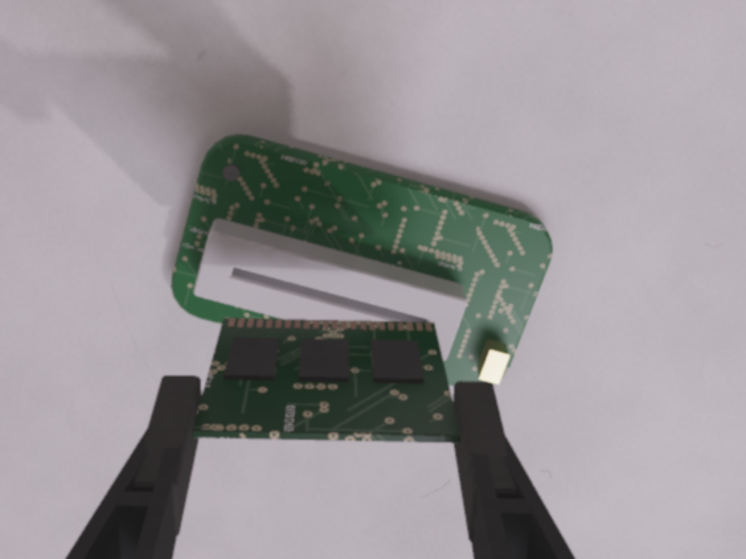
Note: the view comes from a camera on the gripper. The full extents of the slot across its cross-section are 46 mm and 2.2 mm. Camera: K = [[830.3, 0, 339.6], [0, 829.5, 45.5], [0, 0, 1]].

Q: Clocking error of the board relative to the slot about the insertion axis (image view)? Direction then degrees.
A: CCW 15 deg
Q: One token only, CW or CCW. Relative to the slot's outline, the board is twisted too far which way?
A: CCW
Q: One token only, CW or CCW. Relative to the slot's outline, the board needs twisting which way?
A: CW
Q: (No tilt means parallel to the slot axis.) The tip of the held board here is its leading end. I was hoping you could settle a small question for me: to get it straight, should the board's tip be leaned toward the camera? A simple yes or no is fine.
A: Yes
